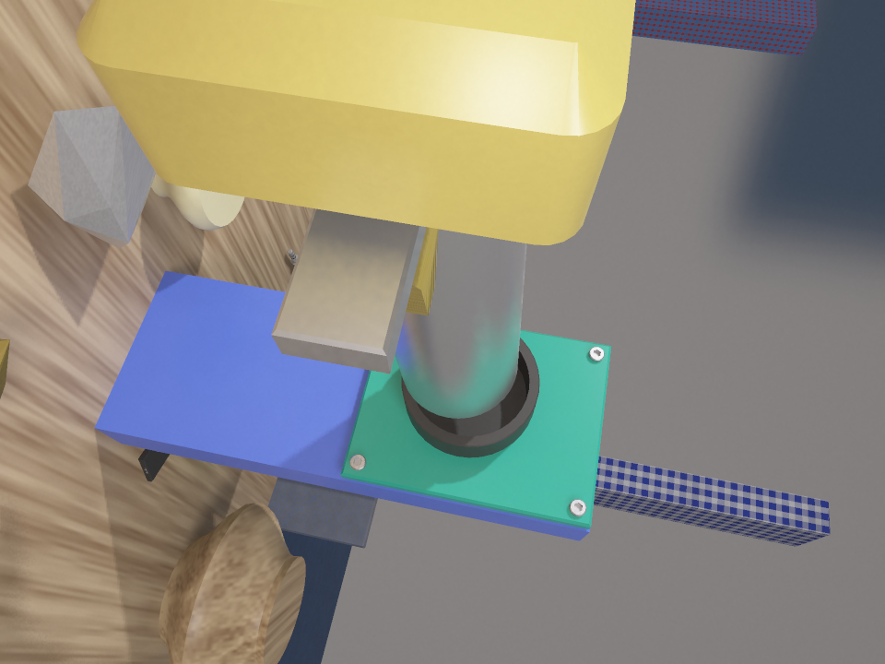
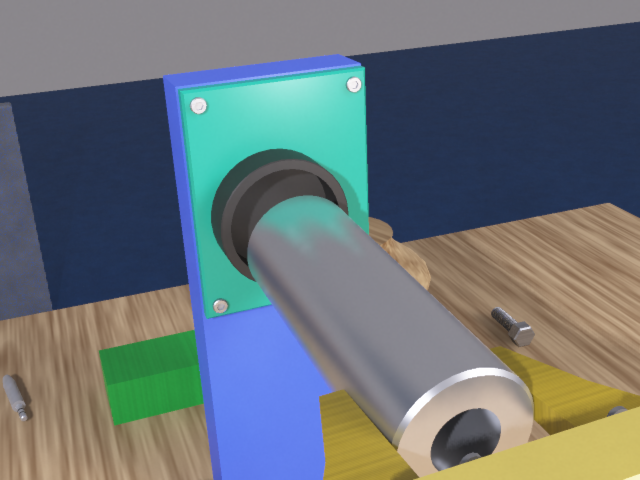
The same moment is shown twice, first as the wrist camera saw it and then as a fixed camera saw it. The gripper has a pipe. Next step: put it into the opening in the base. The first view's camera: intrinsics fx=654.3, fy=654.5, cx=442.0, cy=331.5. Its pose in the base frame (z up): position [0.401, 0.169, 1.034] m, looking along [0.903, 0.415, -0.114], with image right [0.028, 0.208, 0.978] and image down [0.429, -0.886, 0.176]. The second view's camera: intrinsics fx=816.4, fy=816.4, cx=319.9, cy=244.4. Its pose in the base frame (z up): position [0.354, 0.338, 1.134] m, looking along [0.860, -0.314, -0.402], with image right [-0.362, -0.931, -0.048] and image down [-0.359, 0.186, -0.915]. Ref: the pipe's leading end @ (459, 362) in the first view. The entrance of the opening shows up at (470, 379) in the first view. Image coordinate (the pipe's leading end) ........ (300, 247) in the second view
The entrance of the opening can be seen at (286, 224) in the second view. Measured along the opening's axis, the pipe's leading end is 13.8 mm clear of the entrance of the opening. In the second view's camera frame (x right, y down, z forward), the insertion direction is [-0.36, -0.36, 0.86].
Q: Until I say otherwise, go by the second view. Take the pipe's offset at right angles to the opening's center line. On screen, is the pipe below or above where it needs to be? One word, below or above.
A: below

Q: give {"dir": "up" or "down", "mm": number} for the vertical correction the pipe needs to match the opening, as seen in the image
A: {"dir": "up", "mm": 4}

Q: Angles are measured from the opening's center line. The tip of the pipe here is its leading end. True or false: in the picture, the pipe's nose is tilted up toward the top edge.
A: True
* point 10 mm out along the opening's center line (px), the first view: (470, 368)
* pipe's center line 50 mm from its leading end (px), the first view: (450, 290)
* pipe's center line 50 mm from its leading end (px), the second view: (356, 313)
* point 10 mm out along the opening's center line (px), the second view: (295, 233)
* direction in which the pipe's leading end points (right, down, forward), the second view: [-0.36, -0.40, 0.84]
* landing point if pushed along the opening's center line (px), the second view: (287, 234)
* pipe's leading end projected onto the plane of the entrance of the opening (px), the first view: (459, 377)

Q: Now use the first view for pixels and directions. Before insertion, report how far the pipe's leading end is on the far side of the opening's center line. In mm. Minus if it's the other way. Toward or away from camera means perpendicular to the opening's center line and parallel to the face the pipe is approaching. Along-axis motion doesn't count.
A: +1

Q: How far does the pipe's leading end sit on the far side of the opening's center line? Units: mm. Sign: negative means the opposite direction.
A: +1

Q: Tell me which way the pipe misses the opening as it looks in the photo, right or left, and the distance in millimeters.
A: Left, 4 millimeters

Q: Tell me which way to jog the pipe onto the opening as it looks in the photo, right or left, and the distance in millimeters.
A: Right, 4 millimeters
